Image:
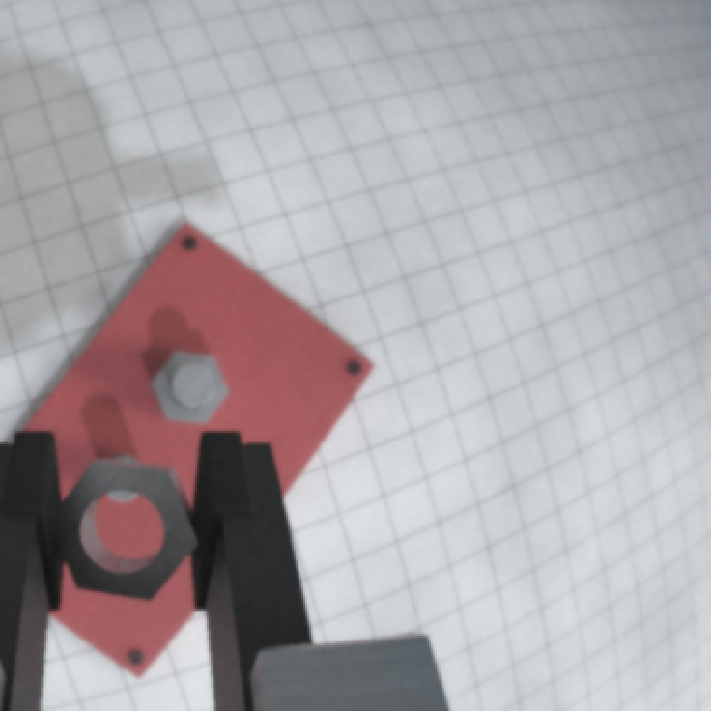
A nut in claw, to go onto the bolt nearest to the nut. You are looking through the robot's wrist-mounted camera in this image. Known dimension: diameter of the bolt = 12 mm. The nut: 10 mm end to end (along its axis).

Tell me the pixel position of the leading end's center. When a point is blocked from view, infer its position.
(132, 521)
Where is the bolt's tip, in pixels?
(121, 479)
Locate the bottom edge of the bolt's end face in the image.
(121, 501)
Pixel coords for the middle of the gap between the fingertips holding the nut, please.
(127, 489)
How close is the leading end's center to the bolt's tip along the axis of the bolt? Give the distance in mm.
Unclear from nearly end-on: probably 55 to 73 mm. A side view would help.
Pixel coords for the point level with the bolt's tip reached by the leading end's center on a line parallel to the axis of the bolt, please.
(134, 487)
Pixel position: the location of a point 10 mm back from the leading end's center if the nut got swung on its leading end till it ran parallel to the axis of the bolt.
(131, 531)
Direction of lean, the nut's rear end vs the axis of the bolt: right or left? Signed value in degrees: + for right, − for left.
-8.1
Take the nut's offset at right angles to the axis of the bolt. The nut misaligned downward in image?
Yes
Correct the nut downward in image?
No
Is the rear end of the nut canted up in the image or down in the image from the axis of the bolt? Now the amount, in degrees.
down, 1.0 degrees
